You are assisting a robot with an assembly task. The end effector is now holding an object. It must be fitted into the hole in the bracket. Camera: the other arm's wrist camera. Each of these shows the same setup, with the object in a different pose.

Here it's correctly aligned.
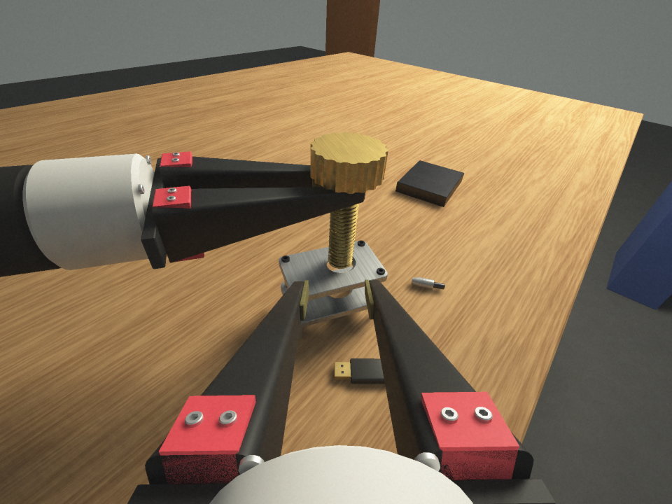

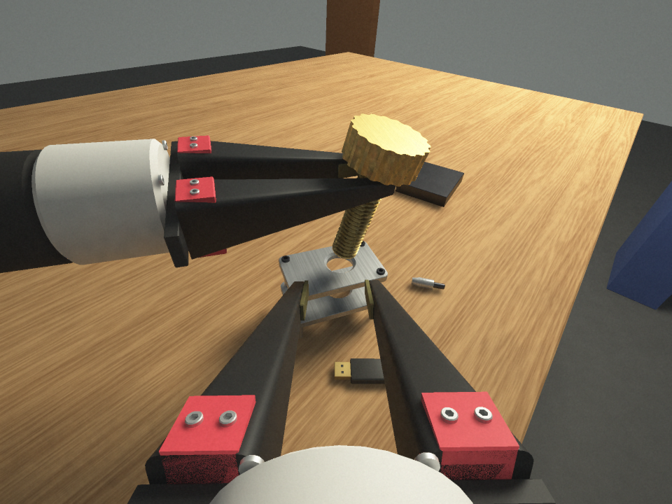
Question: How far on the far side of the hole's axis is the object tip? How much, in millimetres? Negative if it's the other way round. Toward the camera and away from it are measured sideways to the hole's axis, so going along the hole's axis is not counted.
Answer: -5.2

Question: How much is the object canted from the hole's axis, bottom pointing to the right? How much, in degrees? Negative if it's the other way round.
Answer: -13

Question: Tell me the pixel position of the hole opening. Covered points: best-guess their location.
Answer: (340, 261)

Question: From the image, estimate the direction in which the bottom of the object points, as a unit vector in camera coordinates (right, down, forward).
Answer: [-0.27, 0.70, 0.66]

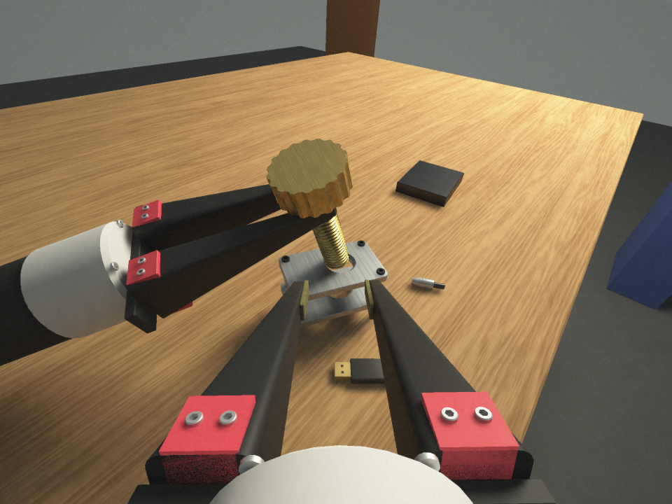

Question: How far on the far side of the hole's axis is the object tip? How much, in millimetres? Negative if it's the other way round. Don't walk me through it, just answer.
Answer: -0.9

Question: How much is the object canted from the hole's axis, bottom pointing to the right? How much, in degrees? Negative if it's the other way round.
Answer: 13

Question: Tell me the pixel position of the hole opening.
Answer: (340, 261)

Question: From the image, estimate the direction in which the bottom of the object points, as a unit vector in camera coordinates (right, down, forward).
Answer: [0.19, 0.59, 0.78]

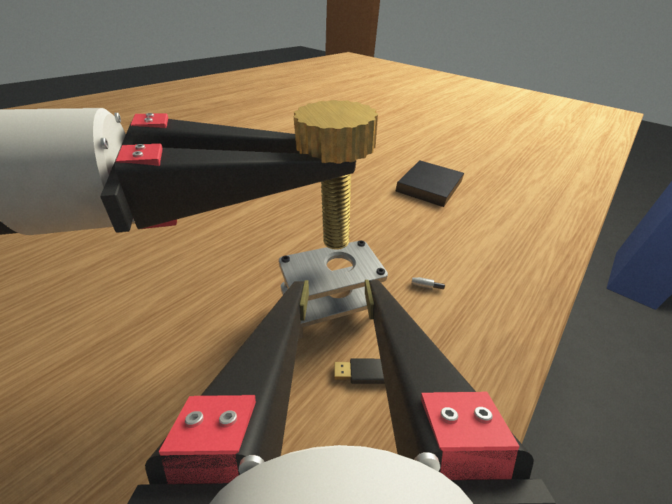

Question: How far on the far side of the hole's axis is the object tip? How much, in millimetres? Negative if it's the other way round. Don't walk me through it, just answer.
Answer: -1.8

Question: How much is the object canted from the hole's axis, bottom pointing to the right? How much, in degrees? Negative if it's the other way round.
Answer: 3

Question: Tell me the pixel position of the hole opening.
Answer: (340, 261)

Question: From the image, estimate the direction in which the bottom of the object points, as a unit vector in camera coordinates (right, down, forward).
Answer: [0.00, 0.76, 0.65]

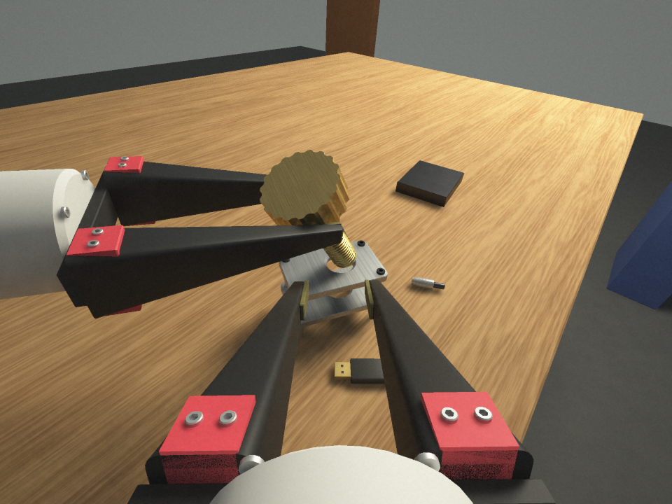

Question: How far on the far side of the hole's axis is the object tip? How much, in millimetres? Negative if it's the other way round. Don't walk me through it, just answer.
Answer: 0.8

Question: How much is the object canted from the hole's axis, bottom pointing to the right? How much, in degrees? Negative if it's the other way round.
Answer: 18

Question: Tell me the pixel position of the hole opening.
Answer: (340, 261)

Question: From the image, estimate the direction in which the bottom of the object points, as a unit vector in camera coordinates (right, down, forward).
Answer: [0.29, 0.45, 0.85]
